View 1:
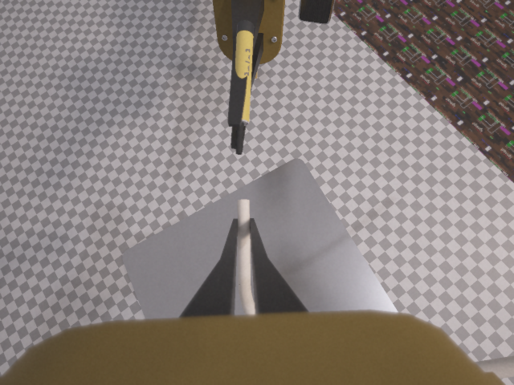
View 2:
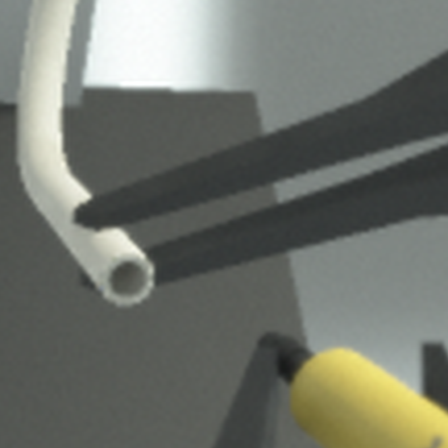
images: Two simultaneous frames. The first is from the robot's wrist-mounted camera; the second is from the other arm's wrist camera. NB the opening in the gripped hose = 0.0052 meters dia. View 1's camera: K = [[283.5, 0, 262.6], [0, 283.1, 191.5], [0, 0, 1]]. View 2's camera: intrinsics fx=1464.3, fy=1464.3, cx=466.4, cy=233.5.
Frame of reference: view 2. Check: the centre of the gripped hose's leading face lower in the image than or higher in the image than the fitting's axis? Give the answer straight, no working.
Higher
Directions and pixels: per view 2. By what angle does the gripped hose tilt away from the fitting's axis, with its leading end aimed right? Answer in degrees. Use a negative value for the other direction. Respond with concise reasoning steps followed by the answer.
Leading end at (127, 279)
50 mm back along its center line: (53, 189)
If it were straight, that would be at (45, 208)
The difference has a component of 8.8 px right
At about 6.12 px/mm, that's 8.8 / 6.12 = 1.4 mm
Its rear end leans asin(1.4 / 50) = 2° that way, so its leading end points left
Final answer: -2
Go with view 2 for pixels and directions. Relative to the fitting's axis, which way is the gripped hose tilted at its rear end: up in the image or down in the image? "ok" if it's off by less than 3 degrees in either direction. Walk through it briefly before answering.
Leading end at (127, 279)
50 mm back along its center line: (53, 189)
If it were straight, that would be at (45, 208)
The difference has a component of 18.6 px up in the image
At about 5.9 px/mm, that's 18.6 / 5.9 = 3.2 mm
Its rear end leans asin(3.2 / 50) = 4° that way, so its leading end points down in the image
Final answer: Up
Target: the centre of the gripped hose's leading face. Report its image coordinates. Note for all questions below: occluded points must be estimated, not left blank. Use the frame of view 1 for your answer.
(243, 200)
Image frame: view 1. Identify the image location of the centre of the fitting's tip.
(238, 153)
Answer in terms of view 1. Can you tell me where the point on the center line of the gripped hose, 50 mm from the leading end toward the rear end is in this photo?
(244, 281)
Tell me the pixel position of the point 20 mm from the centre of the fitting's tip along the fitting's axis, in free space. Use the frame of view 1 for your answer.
(237, 186)
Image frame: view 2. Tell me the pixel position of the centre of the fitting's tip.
(270, 345)
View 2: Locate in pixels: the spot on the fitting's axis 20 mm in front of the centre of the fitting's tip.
(218, 305)
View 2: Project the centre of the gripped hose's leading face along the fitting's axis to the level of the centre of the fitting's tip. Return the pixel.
(189, 332)
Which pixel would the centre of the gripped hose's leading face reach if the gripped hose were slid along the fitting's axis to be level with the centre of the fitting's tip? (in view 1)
(245, 158)
